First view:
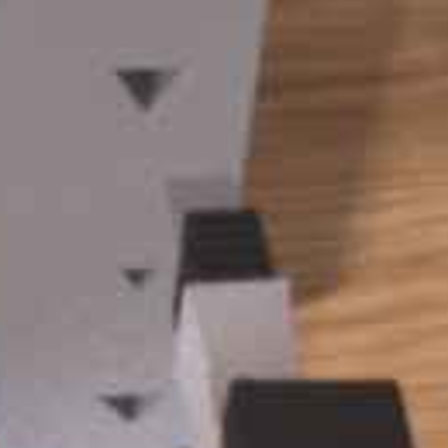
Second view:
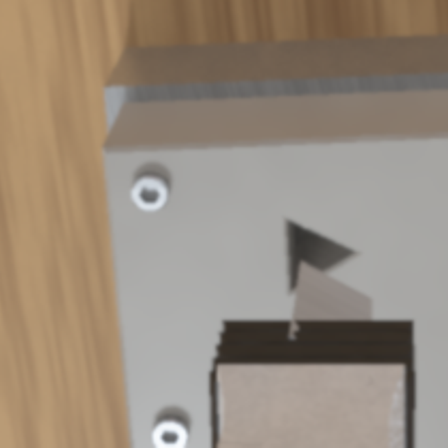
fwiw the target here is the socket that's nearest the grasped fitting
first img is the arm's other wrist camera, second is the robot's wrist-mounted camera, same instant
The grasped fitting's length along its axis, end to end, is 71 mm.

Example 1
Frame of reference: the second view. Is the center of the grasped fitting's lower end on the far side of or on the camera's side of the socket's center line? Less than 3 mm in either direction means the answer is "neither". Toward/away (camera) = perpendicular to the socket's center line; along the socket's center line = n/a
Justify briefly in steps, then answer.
The second view: tip at (325, 297), socket at (311, 255)
The first view: tip at (197, 190), socket at (149, 85)
Let g be the gap along the axis, d the offset away from the second view's camera, and s the offset to the right in the second view
s ≈ 1.8 mm
In the second view it looks 4.3 mm out along the axis: 0.48 g + 0.88 d - 0.01 s = 4.3
In the first view it looks 14.0 mm out along the axis: 0.66 g - 0.16 d + 0.73 s = 14.0
Solving: g = 18.0 mm, d = -4.9 mm
So: camera's side
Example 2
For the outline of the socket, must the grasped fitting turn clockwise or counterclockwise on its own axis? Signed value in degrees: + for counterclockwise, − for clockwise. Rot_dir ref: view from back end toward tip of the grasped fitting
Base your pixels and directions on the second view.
2
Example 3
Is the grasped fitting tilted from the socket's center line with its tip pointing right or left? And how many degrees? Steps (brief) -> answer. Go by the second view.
Tip at (325, 297)
20 mm back along its center line: (313, 407)
If it were straight, that would be at (322, 412)
The difference has a component of 8.9 px left
At about 10.96 px/mm, that's 8.9 / 10.96 = 0.8 mm
Its back end leans asin(0.8 / 20) = 2° that way, so its tip points right
So: right, 2 deg
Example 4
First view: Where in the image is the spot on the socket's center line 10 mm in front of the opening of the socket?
(155, 136)
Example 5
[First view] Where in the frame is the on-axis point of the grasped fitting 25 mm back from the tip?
(232, 349)
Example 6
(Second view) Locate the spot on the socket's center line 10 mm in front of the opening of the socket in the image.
(309, 298)
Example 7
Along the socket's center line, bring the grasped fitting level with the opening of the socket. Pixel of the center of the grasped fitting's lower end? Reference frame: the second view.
(327, 220)
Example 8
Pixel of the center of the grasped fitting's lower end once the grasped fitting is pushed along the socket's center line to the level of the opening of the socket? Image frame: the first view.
(181, 96)
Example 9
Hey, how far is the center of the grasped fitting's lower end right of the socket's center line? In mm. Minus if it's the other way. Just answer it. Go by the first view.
4.2
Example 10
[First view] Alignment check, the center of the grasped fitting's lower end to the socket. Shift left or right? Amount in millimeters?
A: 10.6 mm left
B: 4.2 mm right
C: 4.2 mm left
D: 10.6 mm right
C
